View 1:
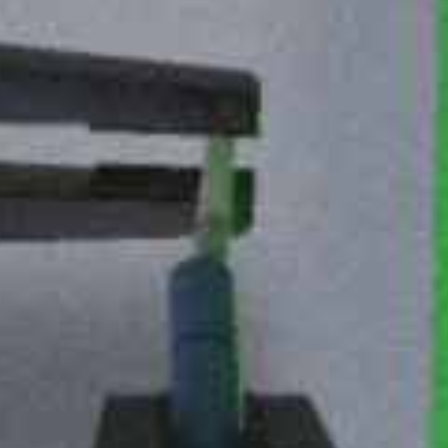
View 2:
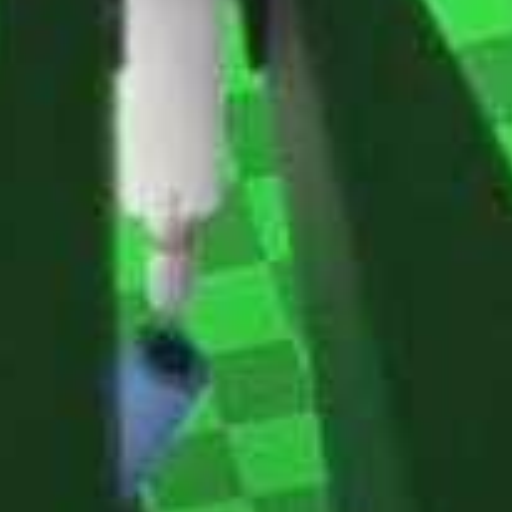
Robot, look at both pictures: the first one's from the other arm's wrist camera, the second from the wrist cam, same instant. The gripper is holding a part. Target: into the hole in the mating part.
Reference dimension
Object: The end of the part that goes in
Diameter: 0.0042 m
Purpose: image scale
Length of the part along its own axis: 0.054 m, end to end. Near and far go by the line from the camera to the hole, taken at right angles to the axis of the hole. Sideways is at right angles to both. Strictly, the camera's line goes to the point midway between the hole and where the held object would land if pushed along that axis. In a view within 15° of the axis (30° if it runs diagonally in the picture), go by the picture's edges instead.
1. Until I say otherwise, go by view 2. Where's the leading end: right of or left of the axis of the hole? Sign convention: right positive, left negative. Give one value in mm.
-2.5

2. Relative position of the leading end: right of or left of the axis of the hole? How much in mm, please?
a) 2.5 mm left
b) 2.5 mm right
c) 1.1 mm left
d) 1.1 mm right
a

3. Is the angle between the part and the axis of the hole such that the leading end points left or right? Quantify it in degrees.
right, 23 degrees

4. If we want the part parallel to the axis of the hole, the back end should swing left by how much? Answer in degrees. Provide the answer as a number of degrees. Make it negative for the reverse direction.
-23
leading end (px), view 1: (209, 260)
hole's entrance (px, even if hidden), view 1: (200, 276)
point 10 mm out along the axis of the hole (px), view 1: (198, 214)
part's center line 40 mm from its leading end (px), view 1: (220, 154)
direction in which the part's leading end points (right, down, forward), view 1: [-0.08, 0.49, -0.87]
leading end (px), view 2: (170, 303)
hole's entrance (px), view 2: (172, 355)
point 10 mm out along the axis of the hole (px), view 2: (221, 276)
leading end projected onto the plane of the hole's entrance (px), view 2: (148, 338)
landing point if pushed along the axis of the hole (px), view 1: (210, 289)

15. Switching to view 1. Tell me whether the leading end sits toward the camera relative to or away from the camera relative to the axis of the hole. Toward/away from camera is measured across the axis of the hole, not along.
away
